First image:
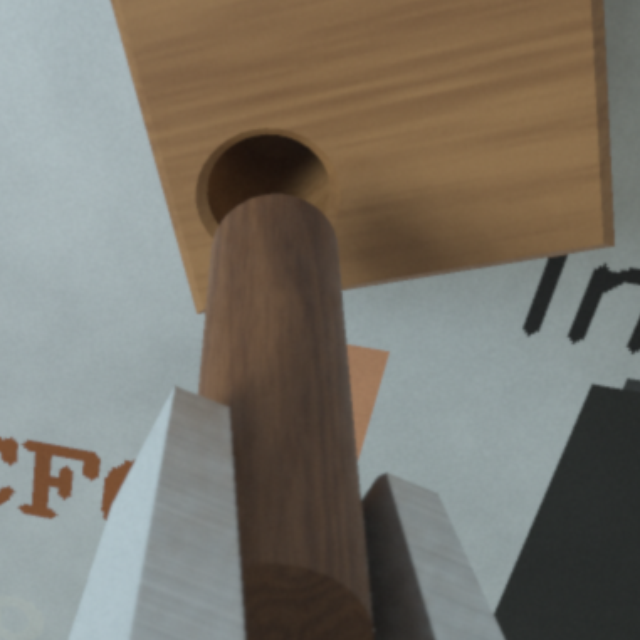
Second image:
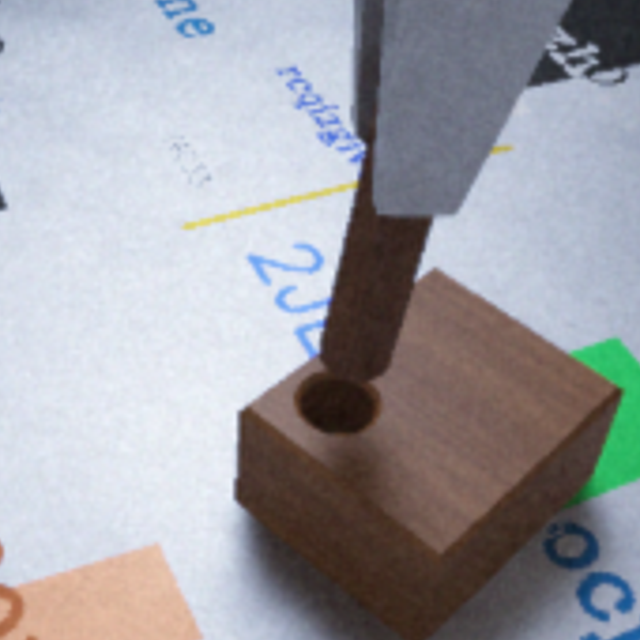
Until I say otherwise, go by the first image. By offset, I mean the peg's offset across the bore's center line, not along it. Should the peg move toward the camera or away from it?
away

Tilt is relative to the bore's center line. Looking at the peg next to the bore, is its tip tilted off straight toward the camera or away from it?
Its tip is tilted off away from the camera.

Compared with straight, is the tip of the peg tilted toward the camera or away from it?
The tip is tilted 4° away from the camera.

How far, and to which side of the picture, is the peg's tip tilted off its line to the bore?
4° to the left

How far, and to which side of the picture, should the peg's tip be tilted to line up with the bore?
4° to the right

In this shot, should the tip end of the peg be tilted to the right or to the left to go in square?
It should be tilted to the right.

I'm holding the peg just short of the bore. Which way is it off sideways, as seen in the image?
Right.

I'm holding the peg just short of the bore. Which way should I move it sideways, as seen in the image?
Left.

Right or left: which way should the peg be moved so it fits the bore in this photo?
left
